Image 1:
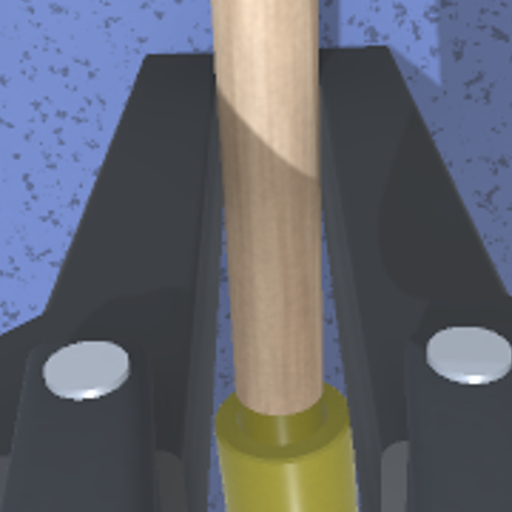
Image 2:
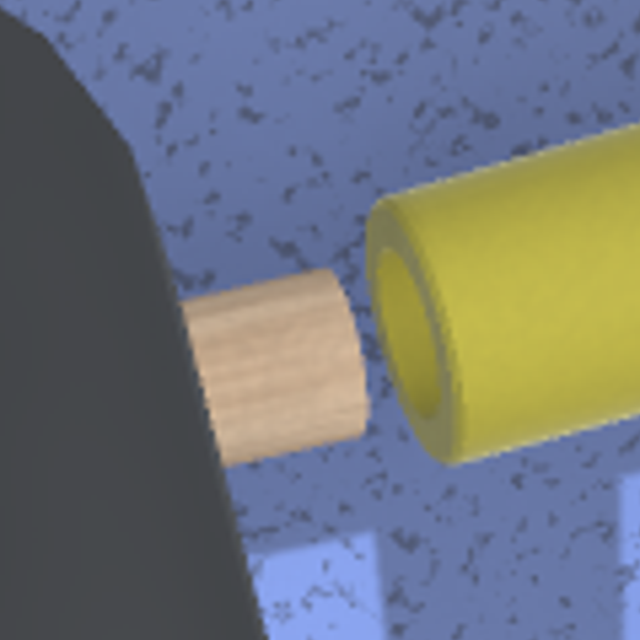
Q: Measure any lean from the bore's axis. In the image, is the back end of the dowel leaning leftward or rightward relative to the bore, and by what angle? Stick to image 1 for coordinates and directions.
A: Rightward, 3°
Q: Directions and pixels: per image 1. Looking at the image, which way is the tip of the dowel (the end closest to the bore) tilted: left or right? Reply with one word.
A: left
